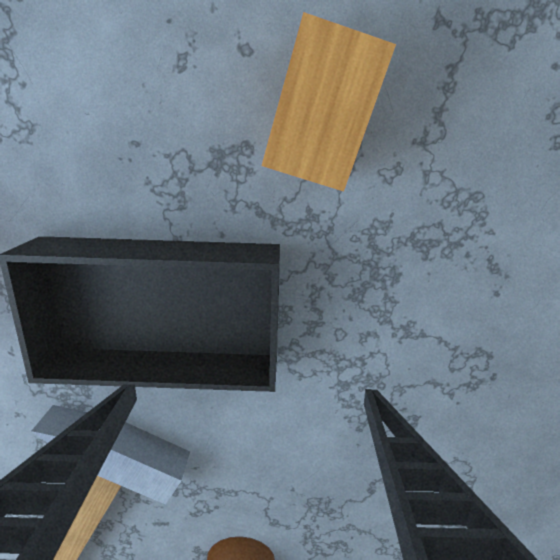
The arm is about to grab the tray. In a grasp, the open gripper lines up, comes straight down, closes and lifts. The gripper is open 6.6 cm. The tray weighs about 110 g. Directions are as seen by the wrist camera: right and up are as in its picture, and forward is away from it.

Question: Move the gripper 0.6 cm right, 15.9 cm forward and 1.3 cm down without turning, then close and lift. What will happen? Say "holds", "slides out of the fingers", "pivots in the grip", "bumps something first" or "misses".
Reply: holds
